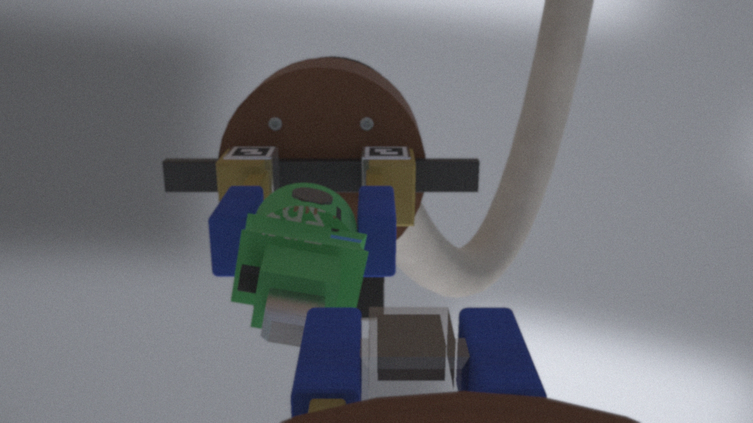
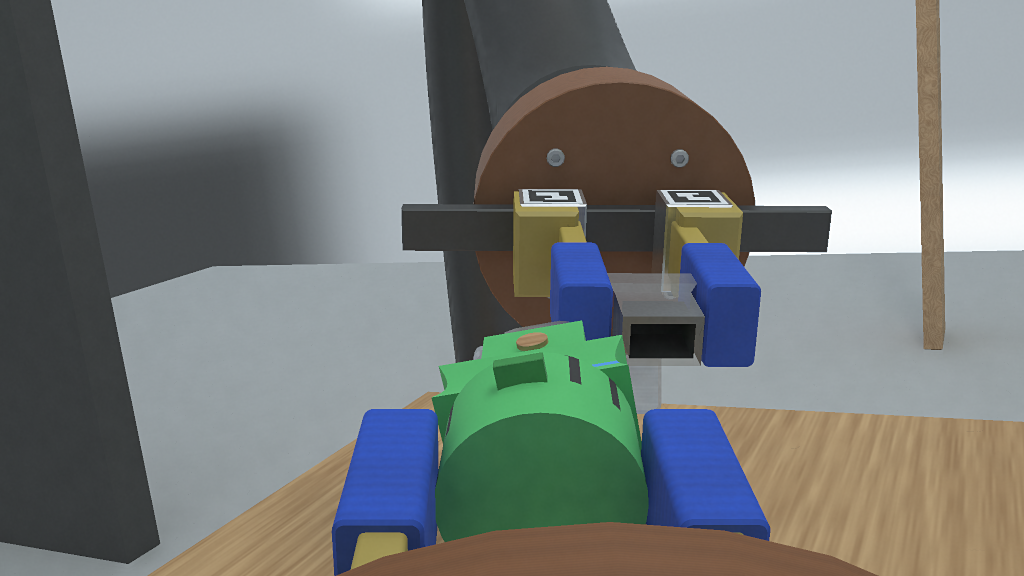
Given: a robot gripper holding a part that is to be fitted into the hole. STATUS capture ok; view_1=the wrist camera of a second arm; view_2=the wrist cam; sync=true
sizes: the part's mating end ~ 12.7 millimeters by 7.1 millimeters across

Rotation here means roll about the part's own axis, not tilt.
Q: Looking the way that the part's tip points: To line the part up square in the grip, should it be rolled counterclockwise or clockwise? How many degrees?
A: 12° clockwise
